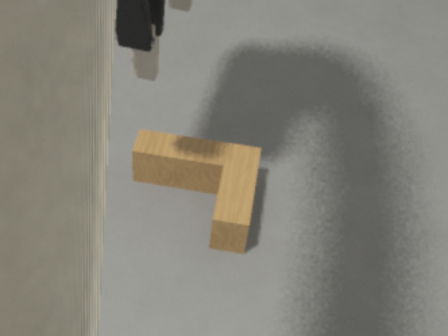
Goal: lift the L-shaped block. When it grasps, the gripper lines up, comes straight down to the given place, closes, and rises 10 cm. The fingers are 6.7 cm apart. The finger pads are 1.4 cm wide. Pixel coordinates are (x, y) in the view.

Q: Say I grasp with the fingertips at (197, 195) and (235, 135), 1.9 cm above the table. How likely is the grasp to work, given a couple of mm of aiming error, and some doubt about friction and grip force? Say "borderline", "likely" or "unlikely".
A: likely
